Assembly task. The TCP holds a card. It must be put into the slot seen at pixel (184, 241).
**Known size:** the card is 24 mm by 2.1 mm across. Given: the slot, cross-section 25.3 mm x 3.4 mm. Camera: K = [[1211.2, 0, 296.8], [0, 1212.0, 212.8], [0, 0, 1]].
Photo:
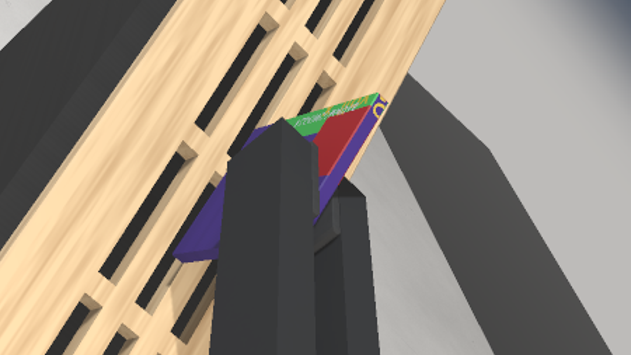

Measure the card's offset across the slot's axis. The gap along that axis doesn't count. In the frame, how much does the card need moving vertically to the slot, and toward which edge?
5.0 mm, toward the bottom edge

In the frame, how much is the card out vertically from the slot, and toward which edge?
5.0 mm, toward the top edge

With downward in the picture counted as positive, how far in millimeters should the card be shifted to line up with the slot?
+5.0 mm

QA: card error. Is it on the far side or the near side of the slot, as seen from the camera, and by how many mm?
Far side, 6.3 mm

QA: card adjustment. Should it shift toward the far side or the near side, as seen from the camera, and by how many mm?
Near side, 6.3 mm

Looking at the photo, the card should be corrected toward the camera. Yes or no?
Yes

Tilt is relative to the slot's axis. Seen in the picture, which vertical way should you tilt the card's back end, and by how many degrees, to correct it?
Up, 3°

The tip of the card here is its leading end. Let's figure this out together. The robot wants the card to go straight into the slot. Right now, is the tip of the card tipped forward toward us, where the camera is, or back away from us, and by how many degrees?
Back away from us, 7 degrees.

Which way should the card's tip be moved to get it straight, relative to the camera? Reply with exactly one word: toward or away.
toward
